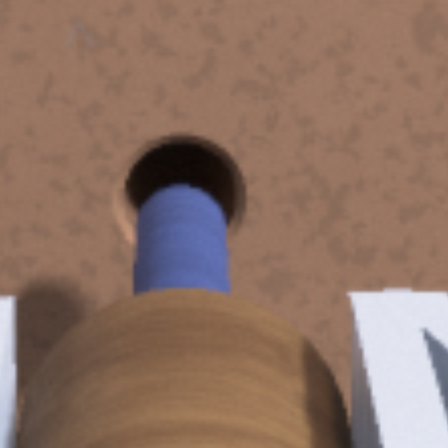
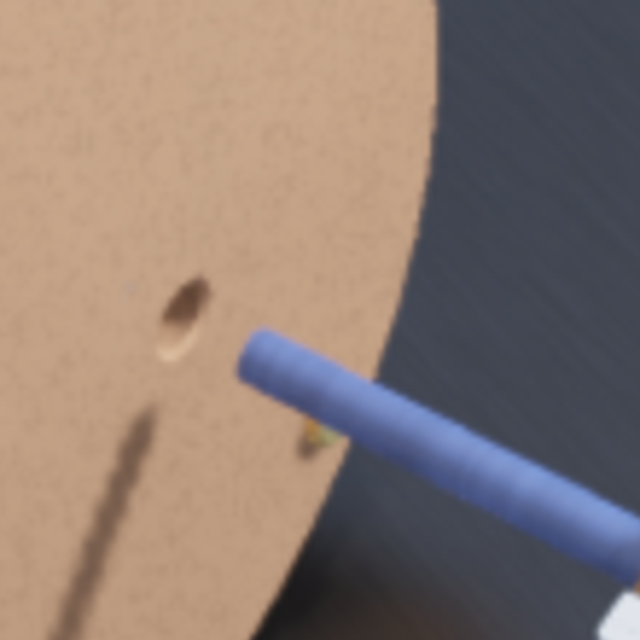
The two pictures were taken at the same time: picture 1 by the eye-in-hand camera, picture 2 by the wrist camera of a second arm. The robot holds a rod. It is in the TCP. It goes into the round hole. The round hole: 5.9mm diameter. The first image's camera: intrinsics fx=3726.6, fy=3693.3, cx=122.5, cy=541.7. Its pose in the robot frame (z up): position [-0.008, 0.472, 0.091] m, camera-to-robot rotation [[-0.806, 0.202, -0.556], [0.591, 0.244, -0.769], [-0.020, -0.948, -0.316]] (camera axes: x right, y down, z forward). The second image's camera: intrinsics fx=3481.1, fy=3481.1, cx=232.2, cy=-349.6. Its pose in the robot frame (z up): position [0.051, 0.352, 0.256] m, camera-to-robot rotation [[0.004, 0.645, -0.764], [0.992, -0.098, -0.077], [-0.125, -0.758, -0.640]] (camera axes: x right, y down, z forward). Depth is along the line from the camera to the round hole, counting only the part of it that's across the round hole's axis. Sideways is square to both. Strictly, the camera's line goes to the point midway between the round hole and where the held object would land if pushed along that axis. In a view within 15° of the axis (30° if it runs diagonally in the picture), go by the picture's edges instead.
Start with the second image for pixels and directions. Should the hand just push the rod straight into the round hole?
Yes. It's lined up and straight, so push it straight in.
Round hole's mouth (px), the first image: x=180, y=199
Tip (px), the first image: x=180, y=230
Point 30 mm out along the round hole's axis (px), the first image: x=182, y=354
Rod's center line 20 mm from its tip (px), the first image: x=182, y=335
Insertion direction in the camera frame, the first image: [0.01, -0.32, 0.95]
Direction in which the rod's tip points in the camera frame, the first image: [0.01, -0.32, 0.95]
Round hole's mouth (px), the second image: x=183, y=319
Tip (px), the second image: x=254, y=355
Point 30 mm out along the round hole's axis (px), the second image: x=510, y=488
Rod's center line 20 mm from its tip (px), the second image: x=473, y=469
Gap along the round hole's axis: 6.8 mm
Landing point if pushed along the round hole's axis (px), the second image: x=183, y=319
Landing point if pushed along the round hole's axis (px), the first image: x=180, y=199

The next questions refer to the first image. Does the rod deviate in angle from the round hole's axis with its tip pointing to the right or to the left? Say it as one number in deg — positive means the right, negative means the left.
0
